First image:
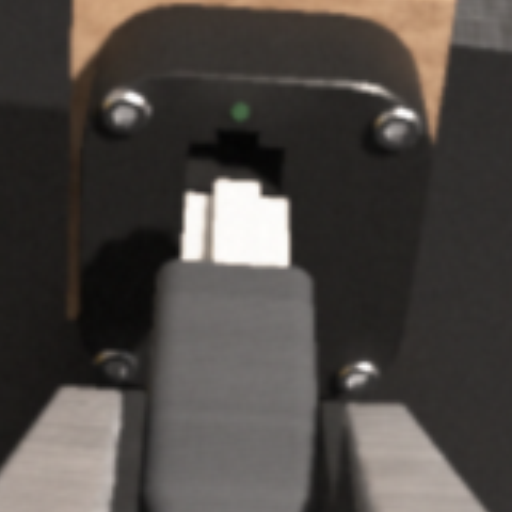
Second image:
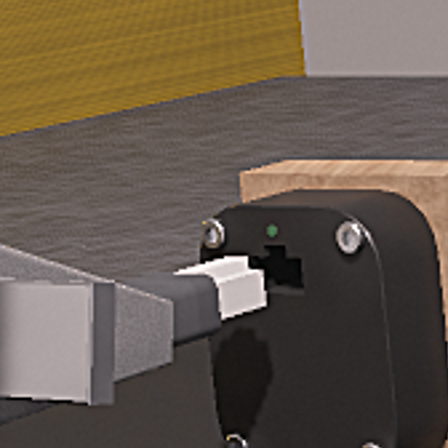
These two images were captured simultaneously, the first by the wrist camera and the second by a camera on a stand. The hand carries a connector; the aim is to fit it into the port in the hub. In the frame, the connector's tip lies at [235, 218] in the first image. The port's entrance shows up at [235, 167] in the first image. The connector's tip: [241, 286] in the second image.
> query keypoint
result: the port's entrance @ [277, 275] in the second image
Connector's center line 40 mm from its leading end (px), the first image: [229, 460]
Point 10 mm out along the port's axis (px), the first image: [234, 215]
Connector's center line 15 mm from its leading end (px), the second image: [186, 302]
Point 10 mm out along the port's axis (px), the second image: [243, 286]
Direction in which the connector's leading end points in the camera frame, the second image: [0.56, -0.18, 0.81]
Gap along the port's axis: 11 mm
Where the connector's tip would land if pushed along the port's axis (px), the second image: [277, 275]
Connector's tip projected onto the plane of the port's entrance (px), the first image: [235, 167]

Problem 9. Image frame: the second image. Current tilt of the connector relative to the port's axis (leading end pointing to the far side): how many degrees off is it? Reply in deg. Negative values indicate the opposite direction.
-0.4

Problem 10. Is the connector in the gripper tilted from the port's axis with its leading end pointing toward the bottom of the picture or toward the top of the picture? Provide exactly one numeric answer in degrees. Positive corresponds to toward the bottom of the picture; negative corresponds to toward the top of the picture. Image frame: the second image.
0.2

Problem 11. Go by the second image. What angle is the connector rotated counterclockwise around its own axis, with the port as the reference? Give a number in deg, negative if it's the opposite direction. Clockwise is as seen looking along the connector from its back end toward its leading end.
0.0
